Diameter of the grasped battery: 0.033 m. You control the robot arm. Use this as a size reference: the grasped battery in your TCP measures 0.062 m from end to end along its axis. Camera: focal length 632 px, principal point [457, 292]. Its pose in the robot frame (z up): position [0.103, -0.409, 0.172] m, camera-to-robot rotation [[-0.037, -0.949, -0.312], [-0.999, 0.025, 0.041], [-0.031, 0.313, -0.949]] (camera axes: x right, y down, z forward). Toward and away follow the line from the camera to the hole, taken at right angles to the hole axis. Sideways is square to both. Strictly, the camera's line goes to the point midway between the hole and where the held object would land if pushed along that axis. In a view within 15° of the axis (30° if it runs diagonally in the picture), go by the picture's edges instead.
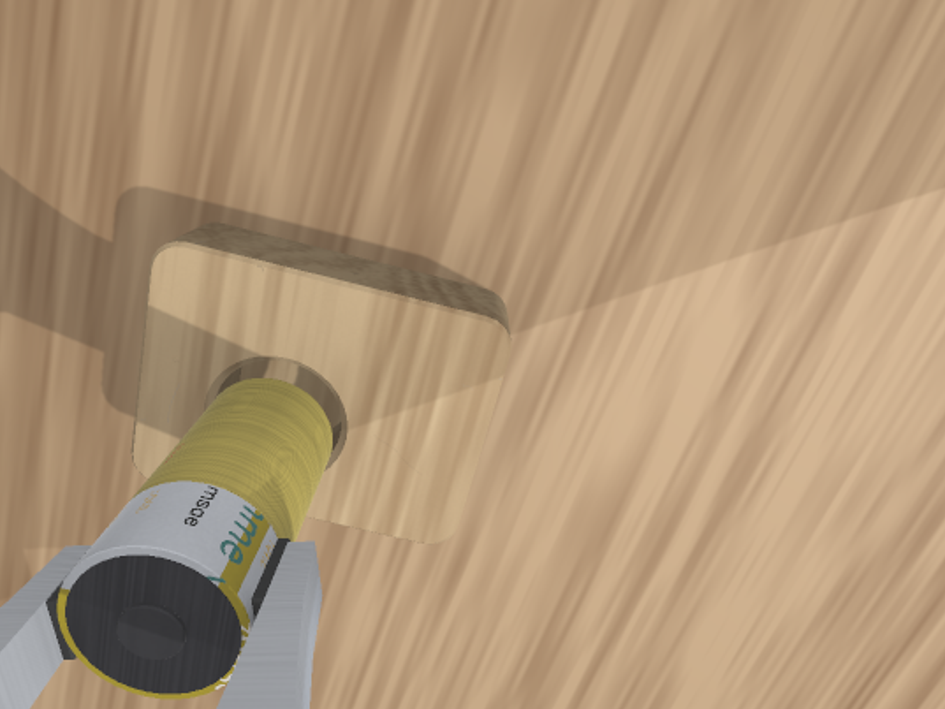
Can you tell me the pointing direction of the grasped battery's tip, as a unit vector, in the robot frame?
[0.00, -0.01, -1.00]

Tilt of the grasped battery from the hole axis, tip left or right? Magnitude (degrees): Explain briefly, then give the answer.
Tip at [269, 434]
50 mm back along its center line: [183, 578]
If it were straight, that would be at [184, 578]
The difference has a component of 1.0 px left
At about 5.52 px/mm, that's 1.0 / 5.52 = 0.2 mm
Its rear end leans asin(0.2 / 50) = 0° that way
Answer: 0°

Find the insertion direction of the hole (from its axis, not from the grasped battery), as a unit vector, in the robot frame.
[0.00, 0.00, -1.00]

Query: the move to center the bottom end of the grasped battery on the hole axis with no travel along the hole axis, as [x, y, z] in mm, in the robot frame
[0.0, 0.4, 0.0]

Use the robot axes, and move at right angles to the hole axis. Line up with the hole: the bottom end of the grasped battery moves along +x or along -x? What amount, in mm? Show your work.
Move right ≈ -0.4 mm, along [-0.56, -0.83, 0.00]
Move to the far side ≈ 0.2 mm, along [-0.83, 0.56, 0.00]
x: -0.4 × -0.56 + 0.2 × -0.83 = 0.1 mm
Answer: +x, 0.1 mm

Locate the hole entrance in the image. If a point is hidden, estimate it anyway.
[275, 422]

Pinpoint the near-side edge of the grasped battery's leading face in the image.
[298, 386]

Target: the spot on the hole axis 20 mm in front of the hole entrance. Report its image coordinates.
[249, 465]

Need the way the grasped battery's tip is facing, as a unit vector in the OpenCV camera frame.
[0.04, -0.32, 0.95]

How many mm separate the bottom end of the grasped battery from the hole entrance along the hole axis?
6.3 mm

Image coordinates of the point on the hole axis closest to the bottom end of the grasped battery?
[268, 434]

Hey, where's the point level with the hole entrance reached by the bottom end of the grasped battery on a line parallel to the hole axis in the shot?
[277, 422]
